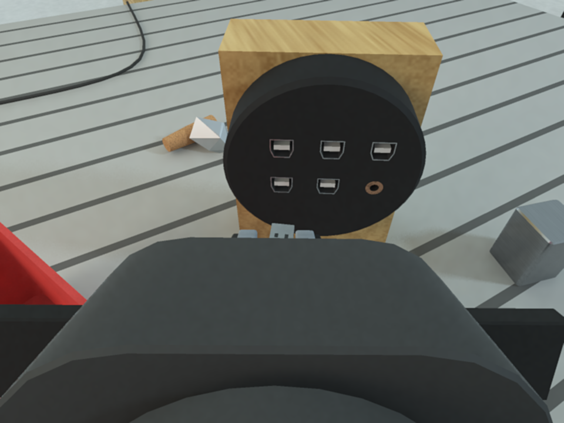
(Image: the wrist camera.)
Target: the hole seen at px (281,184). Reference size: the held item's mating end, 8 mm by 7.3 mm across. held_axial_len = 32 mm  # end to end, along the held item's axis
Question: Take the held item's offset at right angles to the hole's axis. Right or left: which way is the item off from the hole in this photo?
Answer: It's off to the right.
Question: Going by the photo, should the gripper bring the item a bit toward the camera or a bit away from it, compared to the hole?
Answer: A bit away from the camera, 7.6 mm.
